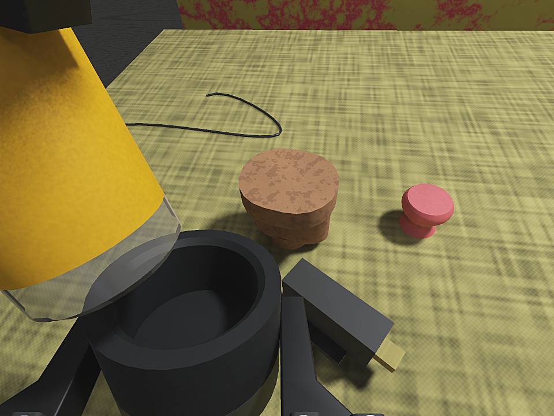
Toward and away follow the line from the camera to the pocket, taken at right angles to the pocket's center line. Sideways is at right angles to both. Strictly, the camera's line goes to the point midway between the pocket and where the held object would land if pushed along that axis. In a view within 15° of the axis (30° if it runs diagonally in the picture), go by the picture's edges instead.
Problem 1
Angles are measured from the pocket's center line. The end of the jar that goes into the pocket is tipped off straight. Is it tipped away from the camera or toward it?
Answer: toward

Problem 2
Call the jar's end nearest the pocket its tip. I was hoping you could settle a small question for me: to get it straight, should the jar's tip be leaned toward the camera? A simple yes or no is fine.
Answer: No

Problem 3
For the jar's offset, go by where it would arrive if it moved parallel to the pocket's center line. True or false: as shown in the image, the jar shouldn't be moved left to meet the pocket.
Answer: True

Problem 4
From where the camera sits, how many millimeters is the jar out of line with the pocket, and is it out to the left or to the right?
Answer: 16 mm, to the left

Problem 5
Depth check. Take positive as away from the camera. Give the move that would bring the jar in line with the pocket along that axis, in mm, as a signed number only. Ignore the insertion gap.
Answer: +6

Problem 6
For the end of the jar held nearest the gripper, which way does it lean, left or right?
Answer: left
